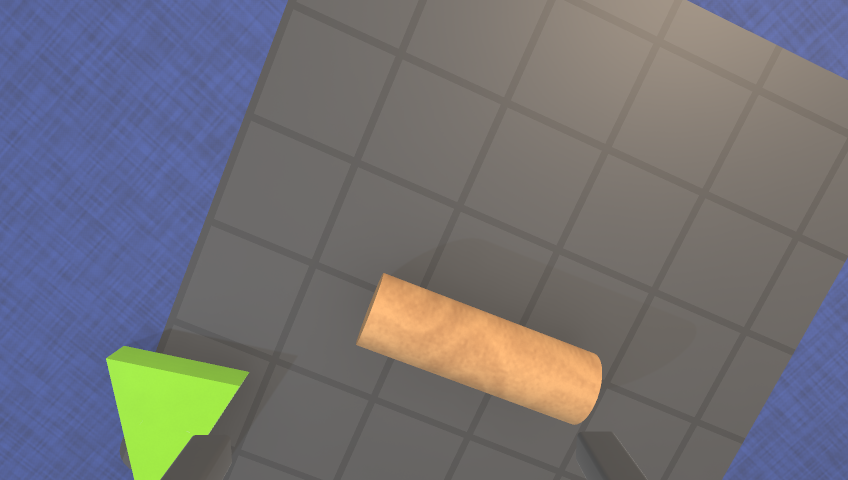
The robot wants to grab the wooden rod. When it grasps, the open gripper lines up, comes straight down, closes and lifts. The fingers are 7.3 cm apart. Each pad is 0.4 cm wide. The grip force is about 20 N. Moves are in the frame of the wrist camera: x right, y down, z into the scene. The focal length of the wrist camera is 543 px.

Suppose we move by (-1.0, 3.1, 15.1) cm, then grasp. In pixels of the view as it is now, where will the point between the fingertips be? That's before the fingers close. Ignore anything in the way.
(396, 393)

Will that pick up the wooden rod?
No.
